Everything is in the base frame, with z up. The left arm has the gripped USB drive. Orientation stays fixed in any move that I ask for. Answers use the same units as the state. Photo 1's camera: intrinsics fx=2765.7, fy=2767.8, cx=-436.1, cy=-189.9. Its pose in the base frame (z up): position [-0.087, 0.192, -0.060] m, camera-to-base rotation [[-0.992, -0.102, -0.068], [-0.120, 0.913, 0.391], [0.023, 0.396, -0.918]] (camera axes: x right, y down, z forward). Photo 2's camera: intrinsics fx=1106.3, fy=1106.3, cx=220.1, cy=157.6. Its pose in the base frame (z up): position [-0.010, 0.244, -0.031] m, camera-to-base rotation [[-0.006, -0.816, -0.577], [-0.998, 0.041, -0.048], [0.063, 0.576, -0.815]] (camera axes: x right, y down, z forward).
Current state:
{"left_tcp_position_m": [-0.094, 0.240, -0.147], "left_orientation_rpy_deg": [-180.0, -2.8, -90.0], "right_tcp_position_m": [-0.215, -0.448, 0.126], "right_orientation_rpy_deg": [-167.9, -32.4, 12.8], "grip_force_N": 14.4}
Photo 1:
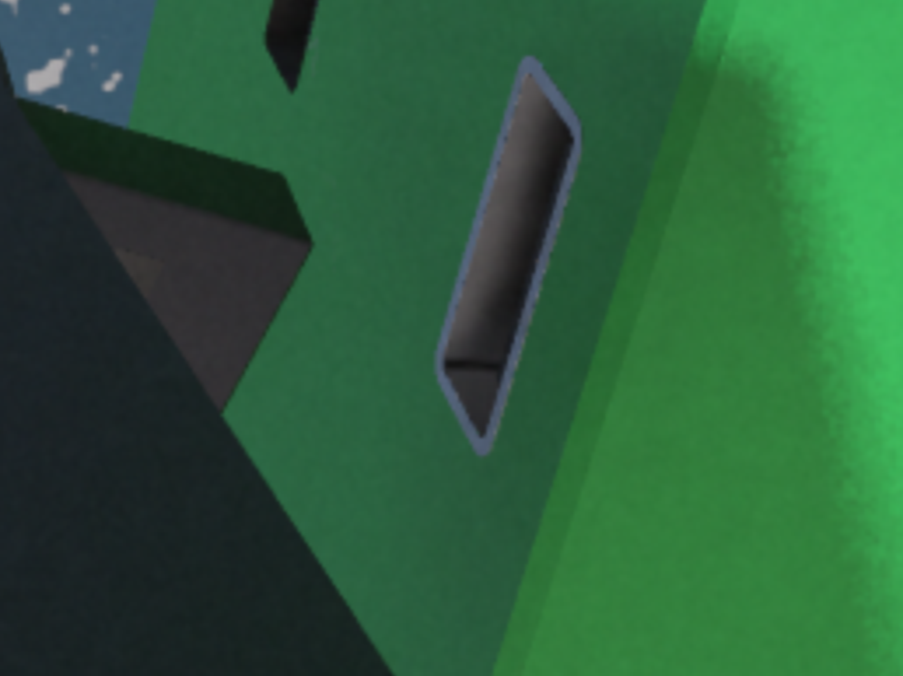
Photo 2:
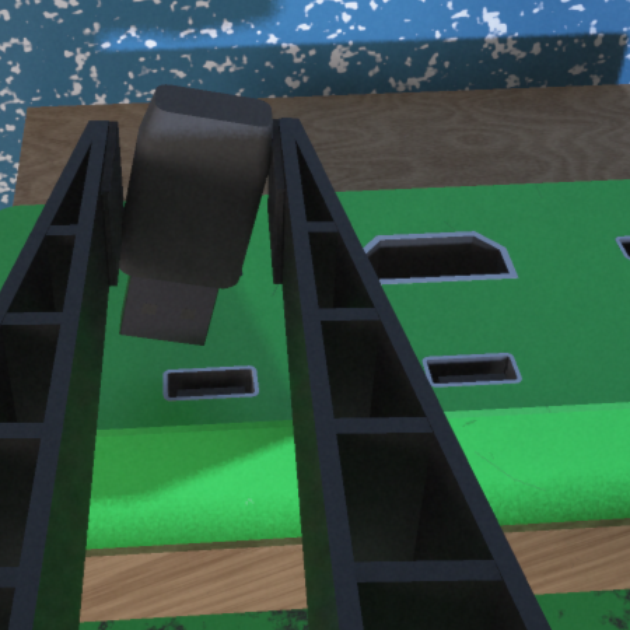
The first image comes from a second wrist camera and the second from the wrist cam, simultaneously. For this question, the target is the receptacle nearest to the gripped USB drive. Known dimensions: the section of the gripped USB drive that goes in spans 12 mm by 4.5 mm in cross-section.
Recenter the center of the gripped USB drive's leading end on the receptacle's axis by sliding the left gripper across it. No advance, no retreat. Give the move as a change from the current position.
[0.000, -0.007, 0.004]
